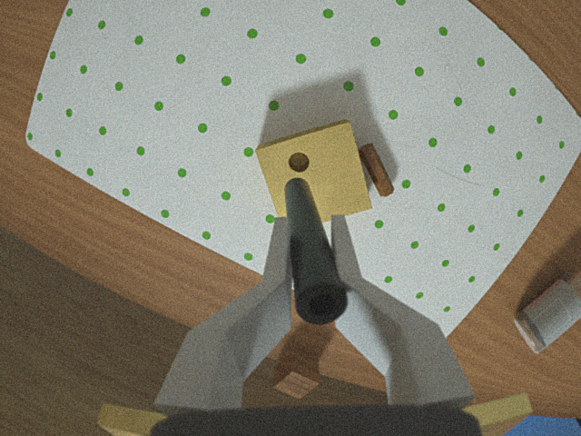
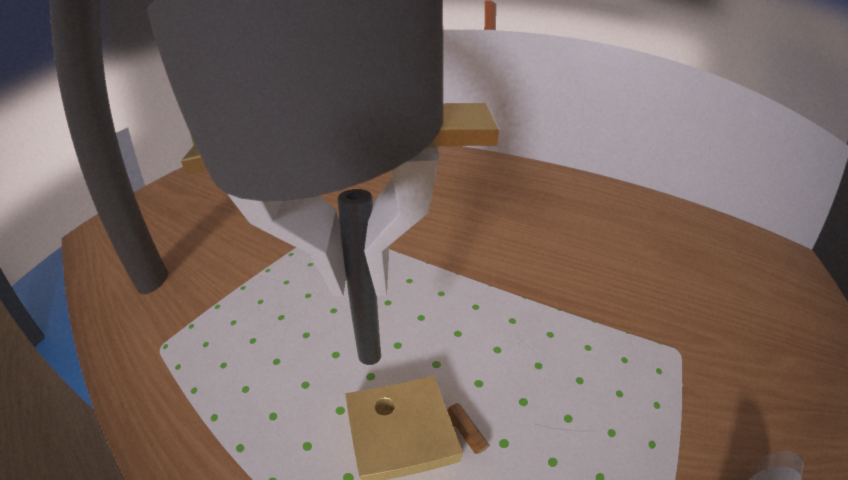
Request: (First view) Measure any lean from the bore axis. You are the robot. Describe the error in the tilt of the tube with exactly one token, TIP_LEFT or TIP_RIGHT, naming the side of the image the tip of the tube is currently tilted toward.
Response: TIP_LEFT
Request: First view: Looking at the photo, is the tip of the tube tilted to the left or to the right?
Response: To the left.
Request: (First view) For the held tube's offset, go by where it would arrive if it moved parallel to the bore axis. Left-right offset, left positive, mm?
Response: 1.8 mm
